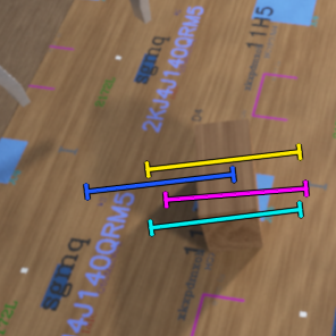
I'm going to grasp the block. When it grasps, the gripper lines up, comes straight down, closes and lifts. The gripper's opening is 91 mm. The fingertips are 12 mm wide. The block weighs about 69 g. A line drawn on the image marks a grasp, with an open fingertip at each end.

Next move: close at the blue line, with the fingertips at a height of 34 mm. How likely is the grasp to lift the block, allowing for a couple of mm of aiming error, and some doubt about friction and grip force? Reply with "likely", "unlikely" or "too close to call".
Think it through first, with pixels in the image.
Open fingertips: [86, 191] and [233, 174]
Way in: a finger hits the block at [240, 167].
Answer: unlikely
